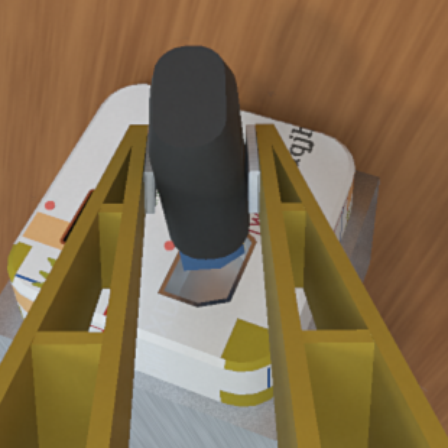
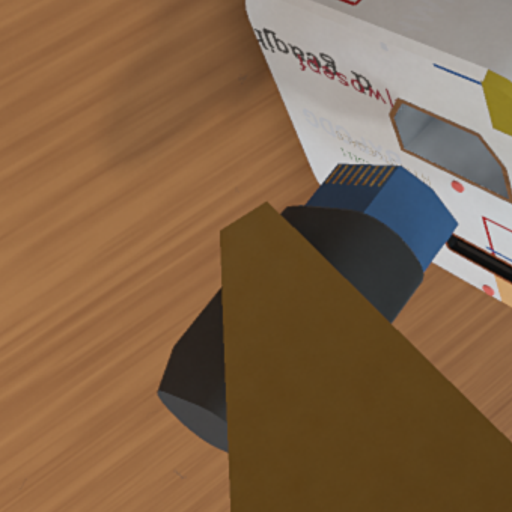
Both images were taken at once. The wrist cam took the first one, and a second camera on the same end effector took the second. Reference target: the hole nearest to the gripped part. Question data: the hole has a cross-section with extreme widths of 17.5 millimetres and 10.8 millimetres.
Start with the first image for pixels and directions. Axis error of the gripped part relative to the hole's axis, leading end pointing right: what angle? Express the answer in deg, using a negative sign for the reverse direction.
3

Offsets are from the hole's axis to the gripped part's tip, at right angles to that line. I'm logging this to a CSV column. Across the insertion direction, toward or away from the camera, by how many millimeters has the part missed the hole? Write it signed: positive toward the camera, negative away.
-1

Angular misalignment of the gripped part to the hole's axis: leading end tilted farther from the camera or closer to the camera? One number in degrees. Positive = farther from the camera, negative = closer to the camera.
7

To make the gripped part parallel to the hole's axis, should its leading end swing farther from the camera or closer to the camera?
Closer

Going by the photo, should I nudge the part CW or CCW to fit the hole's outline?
Nudge it 23° CW.

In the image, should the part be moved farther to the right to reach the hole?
No

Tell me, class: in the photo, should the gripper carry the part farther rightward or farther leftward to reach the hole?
It should carry it farther leftward.
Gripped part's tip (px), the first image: (213, 223)
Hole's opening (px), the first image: (211, 260)
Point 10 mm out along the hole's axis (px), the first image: (209, 228)
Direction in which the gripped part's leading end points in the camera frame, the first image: [0.10, 0.63, 0.77]
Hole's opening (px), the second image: (446, 146)
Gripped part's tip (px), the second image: (390, 191)
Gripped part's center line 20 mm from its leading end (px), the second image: (303, 304)
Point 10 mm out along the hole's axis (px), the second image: (397, 196)
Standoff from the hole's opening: 10 mm
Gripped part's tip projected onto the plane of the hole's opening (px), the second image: (439, 141)
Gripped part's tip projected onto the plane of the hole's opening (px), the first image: (215, 256)

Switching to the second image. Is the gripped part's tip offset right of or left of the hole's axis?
Left

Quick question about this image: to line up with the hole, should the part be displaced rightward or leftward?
It should be displaced rightward.

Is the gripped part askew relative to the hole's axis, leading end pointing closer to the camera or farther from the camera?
Farther

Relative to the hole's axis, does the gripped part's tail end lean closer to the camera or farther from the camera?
Closer
